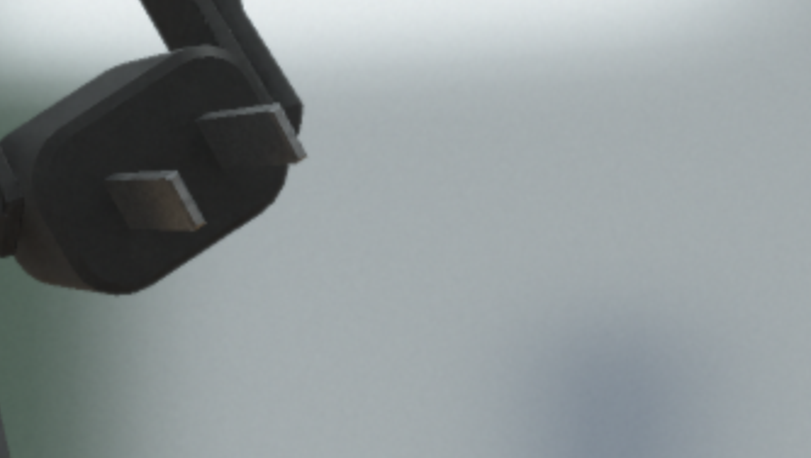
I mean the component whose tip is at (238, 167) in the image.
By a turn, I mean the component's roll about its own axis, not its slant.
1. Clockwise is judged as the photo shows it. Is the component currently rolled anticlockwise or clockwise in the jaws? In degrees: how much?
anticlockwise, 16.3 degrees
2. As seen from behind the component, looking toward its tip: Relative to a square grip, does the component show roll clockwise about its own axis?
yes
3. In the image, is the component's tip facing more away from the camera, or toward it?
toward
